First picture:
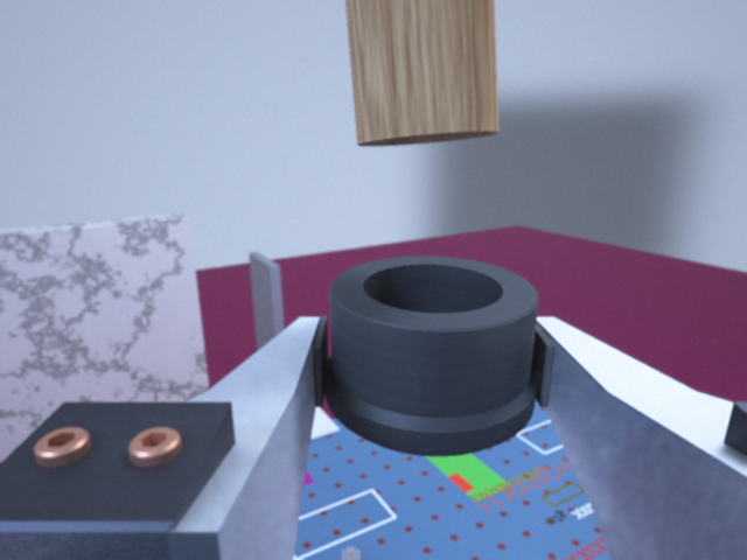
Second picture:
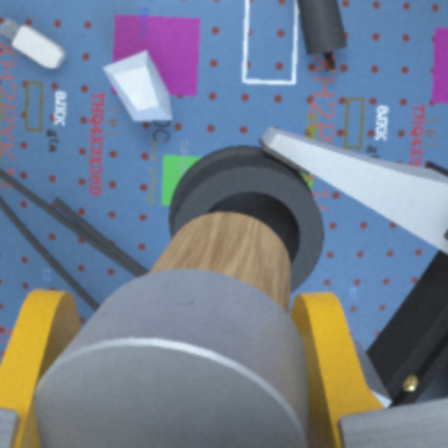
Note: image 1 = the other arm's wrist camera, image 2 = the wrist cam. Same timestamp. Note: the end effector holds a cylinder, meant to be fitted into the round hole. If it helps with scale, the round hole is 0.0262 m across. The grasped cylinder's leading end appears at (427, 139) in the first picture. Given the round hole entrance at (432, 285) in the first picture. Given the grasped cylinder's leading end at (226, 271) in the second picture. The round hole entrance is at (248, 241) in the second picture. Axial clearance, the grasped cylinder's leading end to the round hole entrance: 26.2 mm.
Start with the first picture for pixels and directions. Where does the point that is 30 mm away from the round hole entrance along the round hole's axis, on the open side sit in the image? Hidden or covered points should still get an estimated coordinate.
(438, 119)

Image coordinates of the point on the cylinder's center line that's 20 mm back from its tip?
(420, 23)

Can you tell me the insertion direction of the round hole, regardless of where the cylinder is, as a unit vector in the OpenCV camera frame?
[0.00, 0.94, 0.34]

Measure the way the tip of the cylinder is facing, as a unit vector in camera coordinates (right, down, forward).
[0.08, 0.98, 0.19]

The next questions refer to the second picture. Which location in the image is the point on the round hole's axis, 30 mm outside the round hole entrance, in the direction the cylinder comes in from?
(262, 291)

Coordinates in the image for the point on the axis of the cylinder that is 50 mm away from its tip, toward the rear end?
(175, 418)

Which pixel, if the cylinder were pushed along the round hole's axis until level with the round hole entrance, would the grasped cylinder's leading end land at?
(221, 230)

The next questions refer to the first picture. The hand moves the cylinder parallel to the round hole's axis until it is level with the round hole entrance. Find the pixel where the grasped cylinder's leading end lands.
(422, 273)

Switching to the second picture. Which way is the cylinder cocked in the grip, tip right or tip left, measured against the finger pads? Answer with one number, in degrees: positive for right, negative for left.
9.8

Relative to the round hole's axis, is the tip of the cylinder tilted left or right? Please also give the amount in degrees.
right, 9.5°

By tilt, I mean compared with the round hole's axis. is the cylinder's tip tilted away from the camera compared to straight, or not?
yes

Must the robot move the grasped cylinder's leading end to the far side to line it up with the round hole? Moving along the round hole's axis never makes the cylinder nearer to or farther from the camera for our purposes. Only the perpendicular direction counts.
yes

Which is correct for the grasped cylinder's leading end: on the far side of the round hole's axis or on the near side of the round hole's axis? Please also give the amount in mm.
near side, 4.2 mm

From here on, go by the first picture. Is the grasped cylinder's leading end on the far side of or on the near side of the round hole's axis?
far side

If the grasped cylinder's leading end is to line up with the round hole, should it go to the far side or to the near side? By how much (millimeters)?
near side, 7.2 mm

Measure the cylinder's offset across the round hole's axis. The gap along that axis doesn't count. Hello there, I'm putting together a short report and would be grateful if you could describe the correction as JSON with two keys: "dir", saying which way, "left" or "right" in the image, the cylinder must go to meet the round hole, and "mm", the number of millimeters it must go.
{"dir": "right", "mm": 1.9}

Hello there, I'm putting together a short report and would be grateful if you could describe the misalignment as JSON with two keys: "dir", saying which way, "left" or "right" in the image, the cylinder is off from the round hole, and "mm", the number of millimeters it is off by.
{"dir": "left", "mm": 1.9}
